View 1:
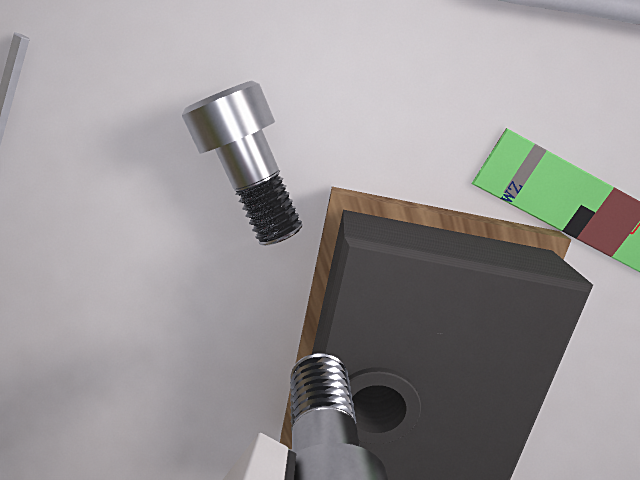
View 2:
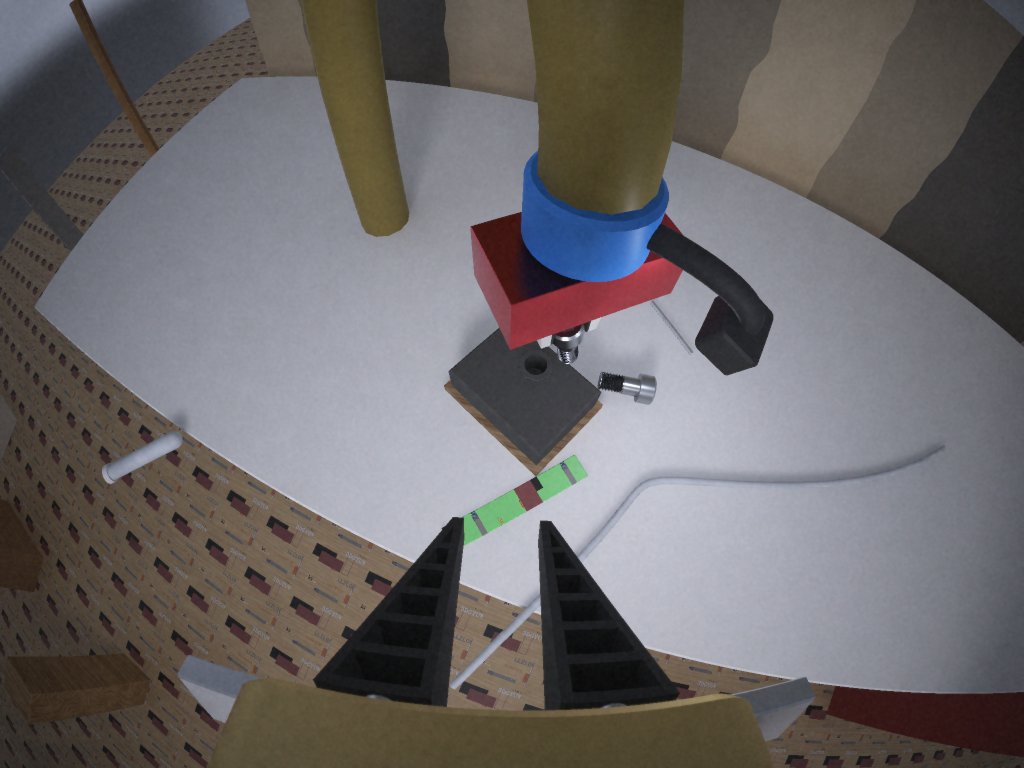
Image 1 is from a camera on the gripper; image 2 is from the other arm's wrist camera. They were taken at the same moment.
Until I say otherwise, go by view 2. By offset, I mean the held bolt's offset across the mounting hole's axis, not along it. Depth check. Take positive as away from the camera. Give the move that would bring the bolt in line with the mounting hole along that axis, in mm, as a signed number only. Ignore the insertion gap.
-10

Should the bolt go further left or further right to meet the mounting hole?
left

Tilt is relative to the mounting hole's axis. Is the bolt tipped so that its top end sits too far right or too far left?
left

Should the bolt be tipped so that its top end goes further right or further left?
right

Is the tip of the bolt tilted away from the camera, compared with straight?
Yes

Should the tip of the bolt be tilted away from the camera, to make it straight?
No
